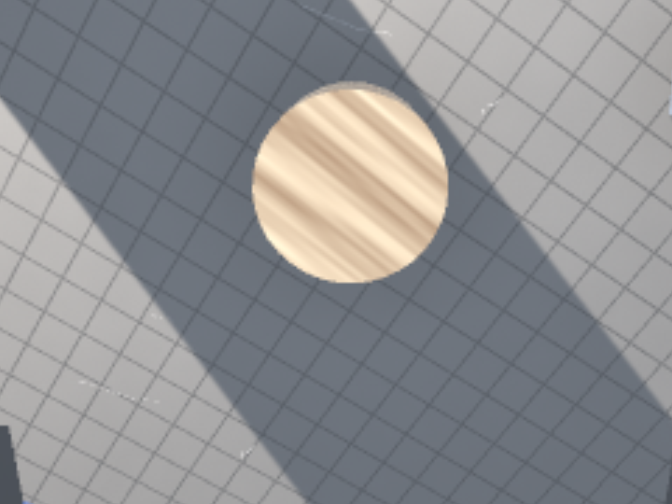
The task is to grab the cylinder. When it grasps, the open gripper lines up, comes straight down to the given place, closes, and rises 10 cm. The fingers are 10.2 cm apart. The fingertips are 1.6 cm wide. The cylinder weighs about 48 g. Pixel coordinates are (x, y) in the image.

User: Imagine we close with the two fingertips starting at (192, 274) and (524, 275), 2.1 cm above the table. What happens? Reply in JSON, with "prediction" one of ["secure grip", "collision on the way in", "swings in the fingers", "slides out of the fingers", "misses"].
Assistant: {"prediction": "slides out of the fingers"}
